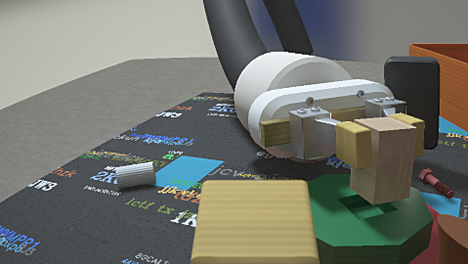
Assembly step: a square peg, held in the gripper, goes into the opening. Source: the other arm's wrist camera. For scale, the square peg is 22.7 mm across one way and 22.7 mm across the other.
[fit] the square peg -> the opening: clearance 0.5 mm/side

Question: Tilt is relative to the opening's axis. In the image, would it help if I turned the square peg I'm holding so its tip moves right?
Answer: Yes
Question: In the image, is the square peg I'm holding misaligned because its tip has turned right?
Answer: No
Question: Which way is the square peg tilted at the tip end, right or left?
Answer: Left
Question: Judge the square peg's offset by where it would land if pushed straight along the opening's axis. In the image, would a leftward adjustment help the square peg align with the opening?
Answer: Yes
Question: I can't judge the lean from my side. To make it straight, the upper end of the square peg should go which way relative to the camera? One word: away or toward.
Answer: toward
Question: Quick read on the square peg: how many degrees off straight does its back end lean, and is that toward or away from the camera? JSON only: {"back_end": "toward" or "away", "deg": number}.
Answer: {"back_end": "away", "deg": 4.9}
